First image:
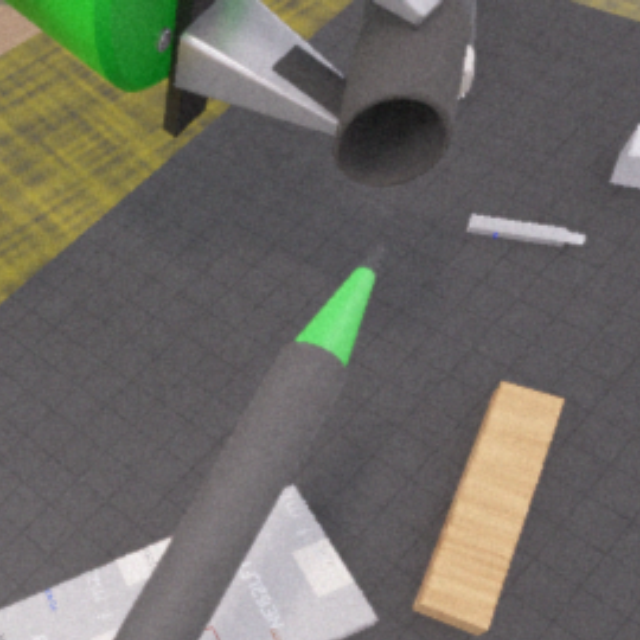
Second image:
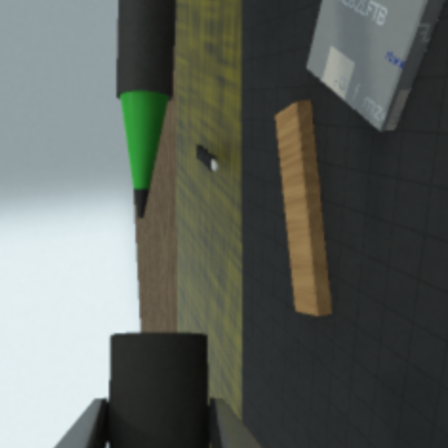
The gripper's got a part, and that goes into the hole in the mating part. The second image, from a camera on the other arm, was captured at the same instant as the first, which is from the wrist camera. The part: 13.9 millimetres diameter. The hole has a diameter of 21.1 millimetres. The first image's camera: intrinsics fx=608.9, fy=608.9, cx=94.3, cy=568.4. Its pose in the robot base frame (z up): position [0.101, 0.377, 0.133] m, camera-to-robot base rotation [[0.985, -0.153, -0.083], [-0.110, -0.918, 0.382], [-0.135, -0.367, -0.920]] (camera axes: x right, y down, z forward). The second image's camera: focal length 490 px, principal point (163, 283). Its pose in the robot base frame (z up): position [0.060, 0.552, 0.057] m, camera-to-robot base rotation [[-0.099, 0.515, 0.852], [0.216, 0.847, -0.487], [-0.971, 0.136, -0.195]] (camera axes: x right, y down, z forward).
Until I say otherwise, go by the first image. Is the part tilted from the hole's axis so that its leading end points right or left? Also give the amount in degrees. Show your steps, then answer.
Leading end at (381, 247)
50 mm back along its center line: (262, 454)
If it were straight, that would be at (335, 477)
The difference has a component of 76.3 px left
At about 5.49 px/mm, that's 76.3 / 5.49 = 13.9 mm
Its tail end leans asin(13.9 / 50) = 16° that way, so its leading end points right
So: right, 16°

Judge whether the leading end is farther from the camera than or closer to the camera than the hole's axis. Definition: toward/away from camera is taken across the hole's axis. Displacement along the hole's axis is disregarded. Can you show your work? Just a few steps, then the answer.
The first image: leading end at (381, 247), hole at (389, 144)
The second image: leading end at (140, 218), hole at (158, 334)
Let g be the gap along the axis, d the offset away from the first image's camera, and s the offset to the right in the first image
s ≈ 2.2 mm
In the first image it looks 17.0 mm out along the axis: 0.69 g + 0.72 d - 0.01 s = 17.0
In the second image it looks 29.0 mm out along the axis: 1.0 g - 0.01 d - 0.05 s = 29.0
Solving: g = 29.1 mm, d = -4.2 mm
So: closer
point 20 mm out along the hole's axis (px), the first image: (374, 224)
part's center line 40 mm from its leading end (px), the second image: (145, 50)
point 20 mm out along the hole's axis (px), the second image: (159, 253)
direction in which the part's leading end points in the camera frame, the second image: [-0.04, 0.99, 0.13]
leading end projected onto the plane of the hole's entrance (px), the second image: (139, 334)
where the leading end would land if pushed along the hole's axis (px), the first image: (404, 126)

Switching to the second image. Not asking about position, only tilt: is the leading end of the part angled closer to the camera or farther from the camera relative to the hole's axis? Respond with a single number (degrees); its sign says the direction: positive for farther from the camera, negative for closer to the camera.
16

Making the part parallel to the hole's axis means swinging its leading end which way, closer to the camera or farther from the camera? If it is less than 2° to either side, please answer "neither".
closer

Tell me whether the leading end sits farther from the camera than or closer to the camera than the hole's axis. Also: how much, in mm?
farther, 1.1 mm
